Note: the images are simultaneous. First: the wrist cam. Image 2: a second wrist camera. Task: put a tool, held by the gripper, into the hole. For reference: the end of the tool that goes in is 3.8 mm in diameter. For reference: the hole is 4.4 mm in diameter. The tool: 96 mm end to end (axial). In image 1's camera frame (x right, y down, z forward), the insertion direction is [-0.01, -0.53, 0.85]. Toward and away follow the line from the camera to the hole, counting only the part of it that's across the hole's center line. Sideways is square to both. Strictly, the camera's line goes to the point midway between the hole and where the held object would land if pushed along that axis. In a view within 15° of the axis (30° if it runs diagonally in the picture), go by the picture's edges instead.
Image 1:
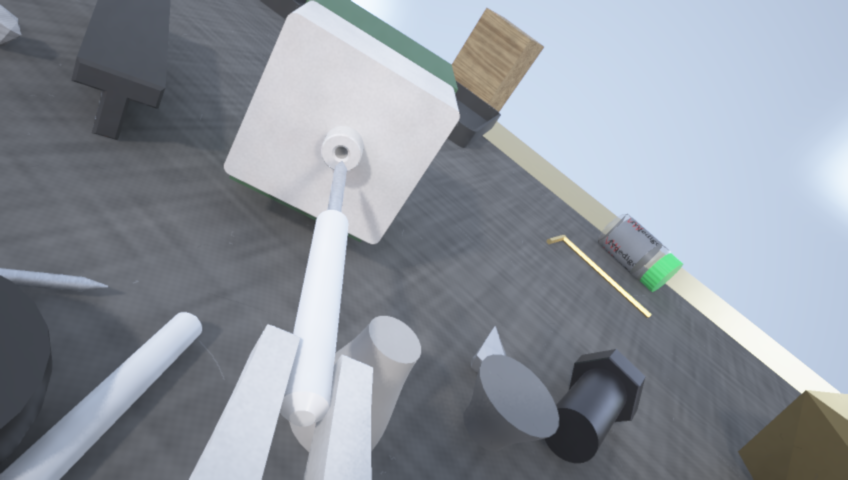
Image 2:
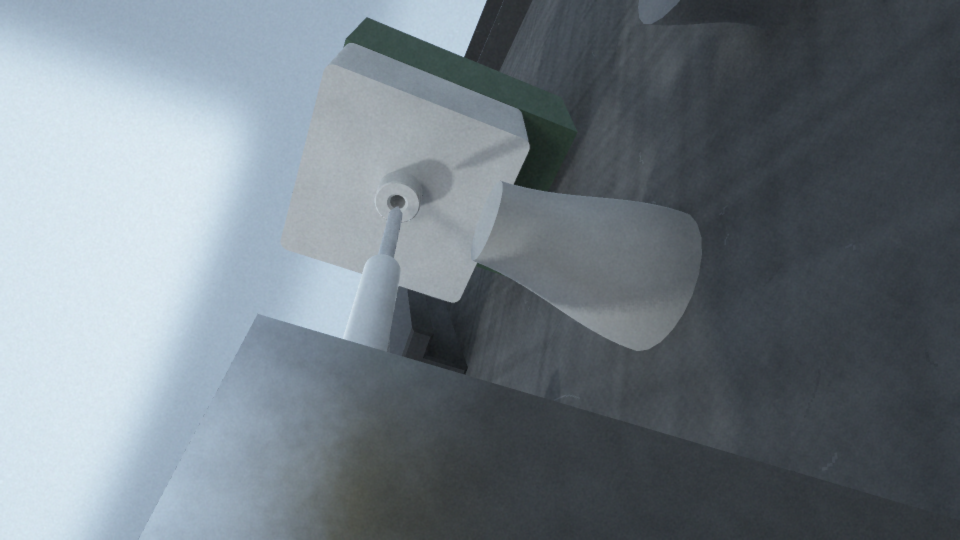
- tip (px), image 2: (397, 207)
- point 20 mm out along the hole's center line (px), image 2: (388, 236)
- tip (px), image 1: (341, 161)
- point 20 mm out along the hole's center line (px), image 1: (332, 179)
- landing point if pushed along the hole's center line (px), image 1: (343, 155)
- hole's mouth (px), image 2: (397, 203)
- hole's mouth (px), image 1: (341, 153)
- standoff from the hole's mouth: 4.6 mm
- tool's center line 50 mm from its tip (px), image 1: (328, 252)
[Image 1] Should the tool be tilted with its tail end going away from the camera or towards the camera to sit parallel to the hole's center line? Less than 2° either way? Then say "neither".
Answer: neither
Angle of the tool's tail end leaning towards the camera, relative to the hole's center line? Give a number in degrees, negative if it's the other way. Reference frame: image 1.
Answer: -0.6
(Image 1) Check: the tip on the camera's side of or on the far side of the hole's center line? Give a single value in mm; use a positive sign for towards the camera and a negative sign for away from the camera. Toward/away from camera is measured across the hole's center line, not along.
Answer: -0.4
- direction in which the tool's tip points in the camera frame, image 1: [-0.07, -0.55, 0.83]
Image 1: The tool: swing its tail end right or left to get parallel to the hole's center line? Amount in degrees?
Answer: left, 4.0°
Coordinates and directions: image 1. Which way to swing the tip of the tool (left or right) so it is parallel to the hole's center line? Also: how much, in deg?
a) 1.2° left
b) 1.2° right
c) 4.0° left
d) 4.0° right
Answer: d
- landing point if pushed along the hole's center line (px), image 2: (399, 200)
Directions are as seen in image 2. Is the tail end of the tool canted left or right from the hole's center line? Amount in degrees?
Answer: right, 0.3°
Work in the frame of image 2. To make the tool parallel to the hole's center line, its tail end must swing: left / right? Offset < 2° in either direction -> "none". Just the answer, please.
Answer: none
